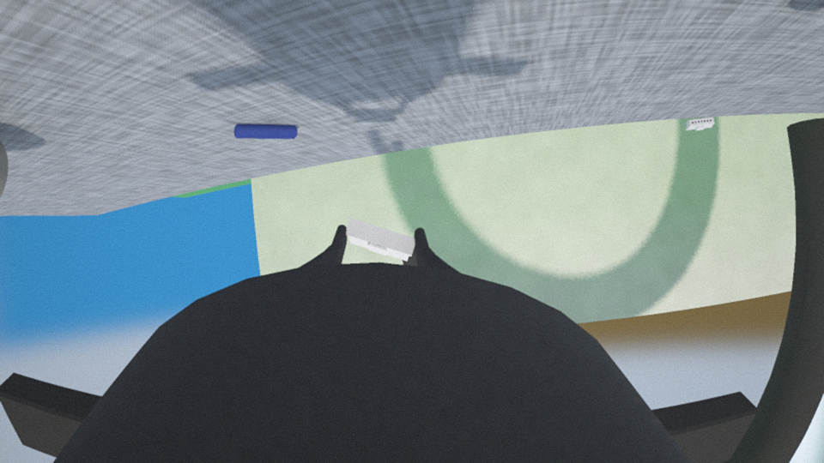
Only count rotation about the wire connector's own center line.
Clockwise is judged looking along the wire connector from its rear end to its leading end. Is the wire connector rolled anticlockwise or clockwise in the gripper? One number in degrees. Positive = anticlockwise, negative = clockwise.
-16

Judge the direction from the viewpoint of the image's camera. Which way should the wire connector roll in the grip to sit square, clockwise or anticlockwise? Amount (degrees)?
Anticlockwise, 16 degrees
